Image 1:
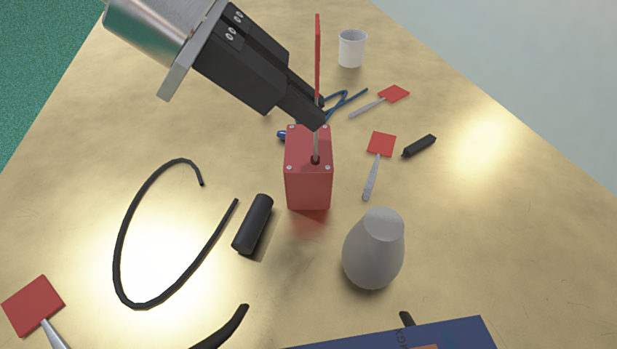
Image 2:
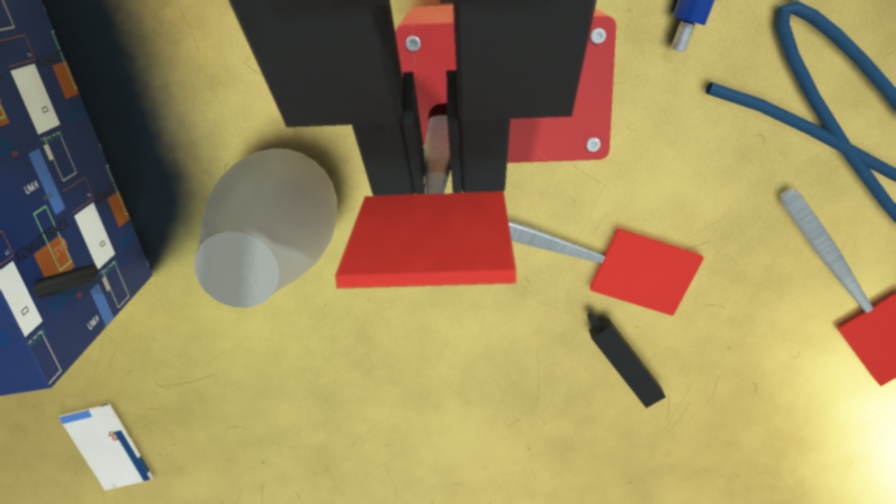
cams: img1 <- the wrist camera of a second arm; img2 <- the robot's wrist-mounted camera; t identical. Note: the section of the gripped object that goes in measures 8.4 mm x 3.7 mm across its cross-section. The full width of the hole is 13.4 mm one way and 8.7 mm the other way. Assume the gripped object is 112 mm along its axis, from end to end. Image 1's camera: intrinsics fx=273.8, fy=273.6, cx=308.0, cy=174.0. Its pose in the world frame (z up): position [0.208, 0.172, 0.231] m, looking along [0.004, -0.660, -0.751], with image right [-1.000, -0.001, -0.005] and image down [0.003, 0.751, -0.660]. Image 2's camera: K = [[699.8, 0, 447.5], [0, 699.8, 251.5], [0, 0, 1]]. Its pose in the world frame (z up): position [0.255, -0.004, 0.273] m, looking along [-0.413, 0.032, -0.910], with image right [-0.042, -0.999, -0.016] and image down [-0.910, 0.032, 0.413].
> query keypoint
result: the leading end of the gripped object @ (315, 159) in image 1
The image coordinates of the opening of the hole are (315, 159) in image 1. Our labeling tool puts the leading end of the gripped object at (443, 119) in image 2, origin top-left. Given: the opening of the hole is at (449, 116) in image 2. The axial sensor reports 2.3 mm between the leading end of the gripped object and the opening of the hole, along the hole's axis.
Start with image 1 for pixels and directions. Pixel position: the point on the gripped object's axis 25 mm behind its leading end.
(315, 138)

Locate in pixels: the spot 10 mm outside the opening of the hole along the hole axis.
(315, 151)

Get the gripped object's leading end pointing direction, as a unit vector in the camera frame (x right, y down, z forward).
[0.01, 0.66, 0.75]

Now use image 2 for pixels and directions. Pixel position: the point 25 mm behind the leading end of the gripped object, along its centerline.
(440, 140)

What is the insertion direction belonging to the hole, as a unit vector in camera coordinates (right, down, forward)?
[0.02, -0.41, 0.91]

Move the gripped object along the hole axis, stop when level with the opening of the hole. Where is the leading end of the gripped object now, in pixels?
(443, 117)

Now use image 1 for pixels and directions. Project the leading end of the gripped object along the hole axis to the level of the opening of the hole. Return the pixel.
(315, 161)

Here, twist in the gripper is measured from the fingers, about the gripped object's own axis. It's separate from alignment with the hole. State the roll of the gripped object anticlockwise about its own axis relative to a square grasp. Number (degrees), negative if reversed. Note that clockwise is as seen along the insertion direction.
0.0

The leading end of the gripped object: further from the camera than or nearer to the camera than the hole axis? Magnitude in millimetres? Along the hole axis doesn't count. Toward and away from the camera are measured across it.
2 mm nearer

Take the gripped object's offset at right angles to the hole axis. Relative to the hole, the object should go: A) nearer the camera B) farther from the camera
B

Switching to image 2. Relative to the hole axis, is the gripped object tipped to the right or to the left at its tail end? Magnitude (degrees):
0.2° left
